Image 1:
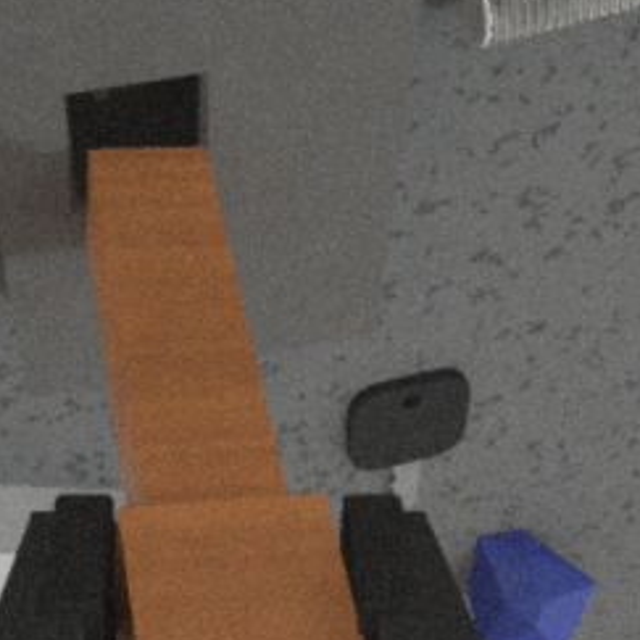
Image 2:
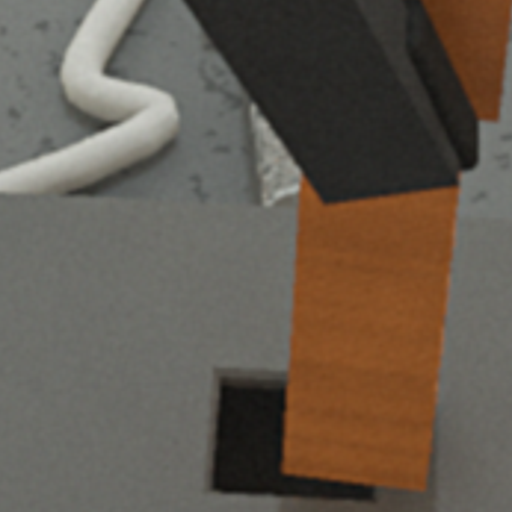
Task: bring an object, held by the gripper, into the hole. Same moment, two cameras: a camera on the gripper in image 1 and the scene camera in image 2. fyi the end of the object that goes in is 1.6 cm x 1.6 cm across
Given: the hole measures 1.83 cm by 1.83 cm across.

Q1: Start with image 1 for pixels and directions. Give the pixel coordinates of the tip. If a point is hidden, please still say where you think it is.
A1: (144, 195)
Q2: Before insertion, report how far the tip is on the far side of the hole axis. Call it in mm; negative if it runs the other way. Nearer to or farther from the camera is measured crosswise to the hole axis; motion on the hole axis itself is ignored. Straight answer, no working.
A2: +7
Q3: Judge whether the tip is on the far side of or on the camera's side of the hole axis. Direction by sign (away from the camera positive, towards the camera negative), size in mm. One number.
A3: +7
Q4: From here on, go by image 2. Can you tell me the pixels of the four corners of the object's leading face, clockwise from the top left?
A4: (301, 363), (438, 381), (425, 491), (282, 472)
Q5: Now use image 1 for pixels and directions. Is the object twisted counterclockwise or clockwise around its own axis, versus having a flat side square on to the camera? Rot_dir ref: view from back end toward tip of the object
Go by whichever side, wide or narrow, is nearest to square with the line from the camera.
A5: Clockwise
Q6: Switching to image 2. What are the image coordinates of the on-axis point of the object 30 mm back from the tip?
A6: (376, 250)
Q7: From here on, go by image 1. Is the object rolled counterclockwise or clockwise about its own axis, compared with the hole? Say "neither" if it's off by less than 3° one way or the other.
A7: Clockwise
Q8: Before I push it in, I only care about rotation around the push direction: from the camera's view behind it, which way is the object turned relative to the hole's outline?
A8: Clockwise
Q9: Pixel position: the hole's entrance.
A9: (137, 145)
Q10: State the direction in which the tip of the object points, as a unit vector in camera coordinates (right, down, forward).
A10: [-0.15, -0.80, 0.58]
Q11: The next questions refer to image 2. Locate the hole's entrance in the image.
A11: (295, 433)
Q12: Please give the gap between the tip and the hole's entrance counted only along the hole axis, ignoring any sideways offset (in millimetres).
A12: 1 mm
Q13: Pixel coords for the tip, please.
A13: (361, 426)
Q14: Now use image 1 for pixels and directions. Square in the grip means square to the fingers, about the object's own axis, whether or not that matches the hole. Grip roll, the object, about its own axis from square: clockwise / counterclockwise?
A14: Clockwise
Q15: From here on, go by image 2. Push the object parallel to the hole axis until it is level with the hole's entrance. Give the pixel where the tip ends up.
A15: (361, 434)
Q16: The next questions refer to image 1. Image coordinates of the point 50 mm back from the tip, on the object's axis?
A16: (196, 472)
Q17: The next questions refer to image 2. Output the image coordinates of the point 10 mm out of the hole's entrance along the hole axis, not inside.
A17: (298, 371)
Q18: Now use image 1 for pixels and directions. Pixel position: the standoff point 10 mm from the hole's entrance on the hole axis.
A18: (153, 192)
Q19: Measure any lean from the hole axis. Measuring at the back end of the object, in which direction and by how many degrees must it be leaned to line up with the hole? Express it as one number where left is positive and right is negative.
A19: -5°
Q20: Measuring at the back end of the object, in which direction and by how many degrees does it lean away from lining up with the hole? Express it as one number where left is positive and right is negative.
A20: +5°
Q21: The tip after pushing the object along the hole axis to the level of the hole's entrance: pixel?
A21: (142, 188)
